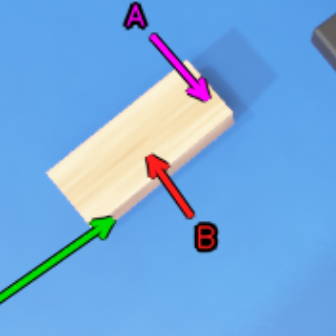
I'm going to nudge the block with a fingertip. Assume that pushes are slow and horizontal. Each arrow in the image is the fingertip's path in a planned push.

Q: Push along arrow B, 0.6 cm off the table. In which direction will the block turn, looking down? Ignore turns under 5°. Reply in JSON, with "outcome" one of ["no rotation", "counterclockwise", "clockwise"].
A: {"outcome": "no rotation"}
